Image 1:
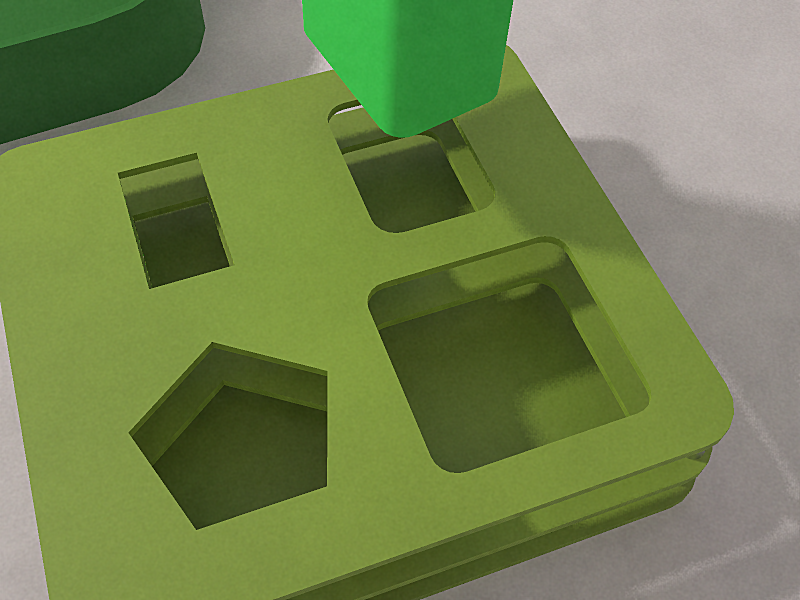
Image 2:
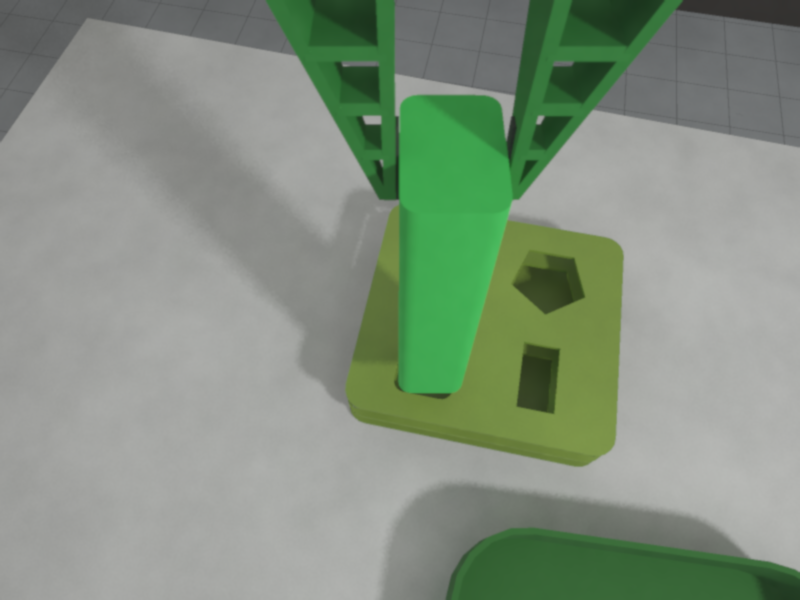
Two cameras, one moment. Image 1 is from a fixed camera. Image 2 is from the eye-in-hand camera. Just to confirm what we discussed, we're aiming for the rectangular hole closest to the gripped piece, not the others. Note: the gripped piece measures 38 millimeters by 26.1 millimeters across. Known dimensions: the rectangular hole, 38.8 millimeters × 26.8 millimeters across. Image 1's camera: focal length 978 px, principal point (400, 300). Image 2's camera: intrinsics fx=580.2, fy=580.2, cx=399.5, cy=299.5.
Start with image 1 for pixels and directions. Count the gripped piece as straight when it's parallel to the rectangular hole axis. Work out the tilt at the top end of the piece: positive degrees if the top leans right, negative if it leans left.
+2°
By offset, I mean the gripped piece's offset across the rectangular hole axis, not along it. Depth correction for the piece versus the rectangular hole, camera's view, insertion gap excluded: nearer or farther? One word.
nearer
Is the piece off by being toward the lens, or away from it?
Away from the lens, 5.4 mm.
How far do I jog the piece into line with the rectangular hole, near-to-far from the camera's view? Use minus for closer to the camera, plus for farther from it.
-5.4 mm
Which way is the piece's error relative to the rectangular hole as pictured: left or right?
Left
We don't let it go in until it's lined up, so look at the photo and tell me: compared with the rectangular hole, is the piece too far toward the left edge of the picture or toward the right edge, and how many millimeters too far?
Toward the left edge, 2.3 mm
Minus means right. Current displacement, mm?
2.3 mm
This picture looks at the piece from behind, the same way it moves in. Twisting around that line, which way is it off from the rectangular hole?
Counterclockwise.
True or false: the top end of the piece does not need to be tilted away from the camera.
False
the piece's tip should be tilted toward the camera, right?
yes
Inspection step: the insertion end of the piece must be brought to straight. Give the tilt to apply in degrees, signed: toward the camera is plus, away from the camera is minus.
2°
